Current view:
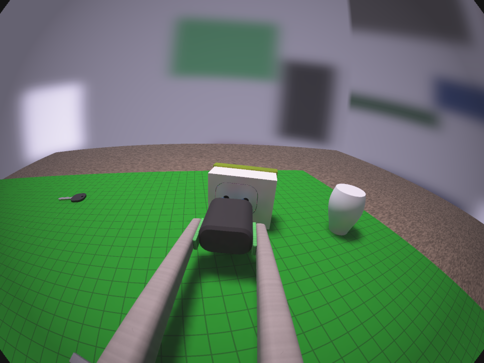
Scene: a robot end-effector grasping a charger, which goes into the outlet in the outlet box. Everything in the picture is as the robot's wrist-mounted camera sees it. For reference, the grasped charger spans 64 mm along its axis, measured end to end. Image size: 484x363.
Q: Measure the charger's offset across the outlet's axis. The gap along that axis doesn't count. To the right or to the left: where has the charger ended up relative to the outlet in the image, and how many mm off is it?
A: To the left, 2.5 mm
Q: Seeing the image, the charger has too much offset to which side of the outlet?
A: The left
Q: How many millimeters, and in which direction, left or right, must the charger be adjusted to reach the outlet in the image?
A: 2.5 mm, right
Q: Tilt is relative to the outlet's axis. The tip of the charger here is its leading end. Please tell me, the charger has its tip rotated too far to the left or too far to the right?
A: Too far to the left.
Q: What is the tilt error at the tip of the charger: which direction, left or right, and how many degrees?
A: Left, 5°
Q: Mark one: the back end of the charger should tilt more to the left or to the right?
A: left
